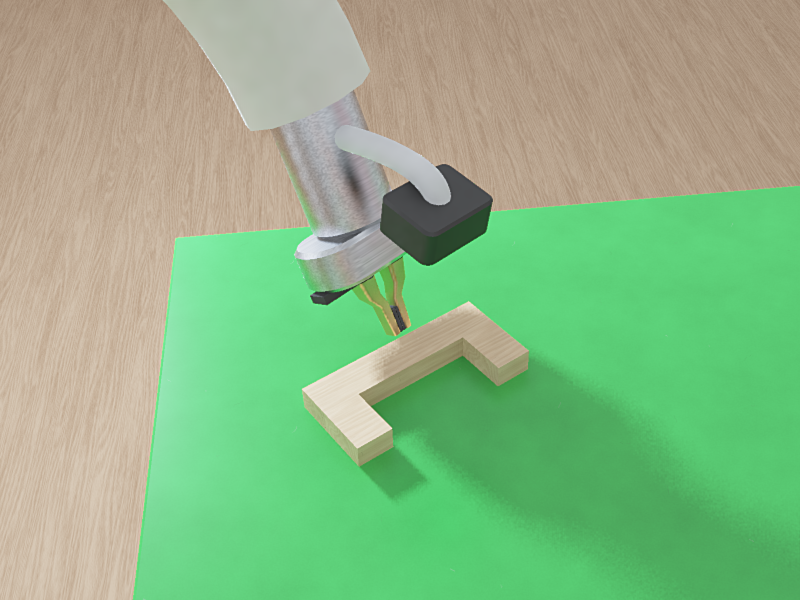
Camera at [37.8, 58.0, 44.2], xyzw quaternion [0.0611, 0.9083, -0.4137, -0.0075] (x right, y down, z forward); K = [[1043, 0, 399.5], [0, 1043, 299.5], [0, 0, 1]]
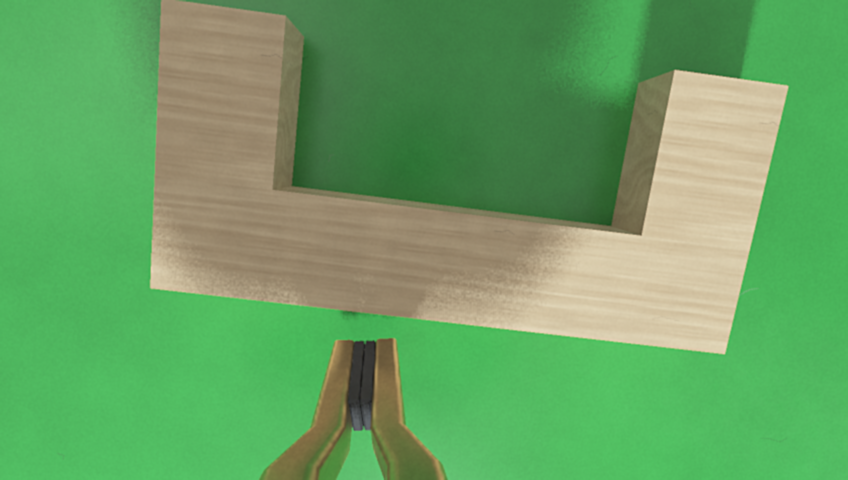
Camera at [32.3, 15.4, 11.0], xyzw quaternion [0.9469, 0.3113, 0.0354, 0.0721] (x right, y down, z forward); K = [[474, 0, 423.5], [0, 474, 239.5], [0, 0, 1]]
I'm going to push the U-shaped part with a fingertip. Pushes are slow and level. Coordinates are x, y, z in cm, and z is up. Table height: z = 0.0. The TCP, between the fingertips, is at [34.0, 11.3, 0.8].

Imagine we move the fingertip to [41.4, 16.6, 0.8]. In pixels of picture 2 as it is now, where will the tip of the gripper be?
[762, 359]

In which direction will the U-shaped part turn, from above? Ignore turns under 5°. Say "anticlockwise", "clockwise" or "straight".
straight
